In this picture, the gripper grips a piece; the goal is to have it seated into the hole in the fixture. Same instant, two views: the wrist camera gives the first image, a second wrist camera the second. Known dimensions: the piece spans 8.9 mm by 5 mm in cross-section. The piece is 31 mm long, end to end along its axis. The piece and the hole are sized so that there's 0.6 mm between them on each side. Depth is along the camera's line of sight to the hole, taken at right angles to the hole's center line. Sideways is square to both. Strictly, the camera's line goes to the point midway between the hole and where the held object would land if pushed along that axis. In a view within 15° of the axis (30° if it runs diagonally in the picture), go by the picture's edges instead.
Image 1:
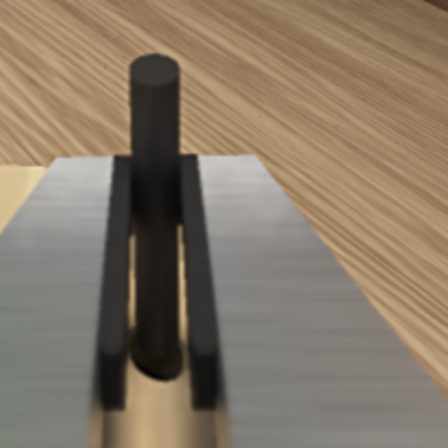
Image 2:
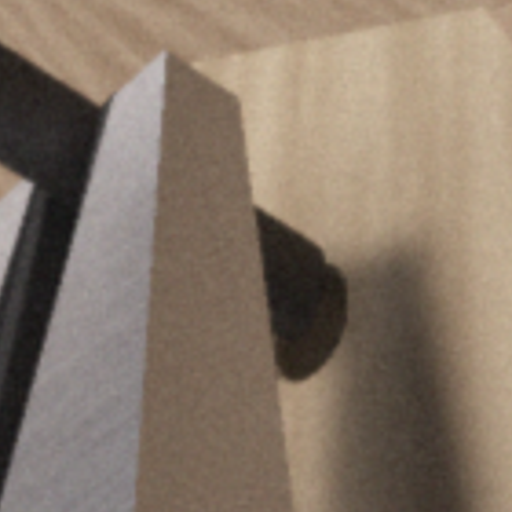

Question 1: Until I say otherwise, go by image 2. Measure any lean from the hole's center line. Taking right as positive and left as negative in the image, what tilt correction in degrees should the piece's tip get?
-13°

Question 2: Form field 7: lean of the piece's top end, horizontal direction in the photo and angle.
Left, 13°

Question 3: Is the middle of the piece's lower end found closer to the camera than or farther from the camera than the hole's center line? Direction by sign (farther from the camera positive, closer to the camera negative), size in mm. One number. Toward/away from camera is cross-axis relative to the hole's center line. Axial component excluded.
1.9

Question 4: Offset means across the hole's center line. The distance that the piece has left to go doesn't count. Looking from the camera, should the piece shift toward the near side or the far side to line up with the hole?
Near side

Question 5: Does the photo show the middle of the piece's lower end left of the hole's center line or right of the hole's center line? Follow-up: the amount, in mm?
1.1 mm right
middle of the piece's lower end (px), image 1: (157, 332)
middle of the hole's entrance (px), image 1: (157, 350)
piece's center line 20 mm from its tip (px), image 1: (155, 170)
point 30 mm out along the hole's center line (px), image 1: (235, 100)
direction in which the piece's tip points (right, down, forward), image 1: [0.02, 0.91, 0.42]
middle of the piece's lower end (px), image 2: (303, 291)
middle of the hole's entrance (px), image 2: (308, 321)
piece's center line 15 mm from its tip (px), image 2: (139, 189)
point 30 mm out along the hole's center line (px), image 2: (49, 42)
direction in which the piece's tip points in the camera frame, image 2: [0.75, 0.57, 0.34]
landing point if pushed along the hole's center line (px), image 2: (309, 298)
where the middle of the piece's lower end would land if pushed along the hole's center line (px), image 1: (155, 338)

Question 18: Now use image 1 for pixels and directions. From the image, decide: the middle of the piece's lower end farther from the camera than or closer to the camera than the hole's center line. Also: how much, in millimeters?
2.2 mm farther

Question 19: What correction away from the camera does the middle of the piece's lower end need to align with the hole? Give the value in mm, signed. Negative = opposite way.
-2.2
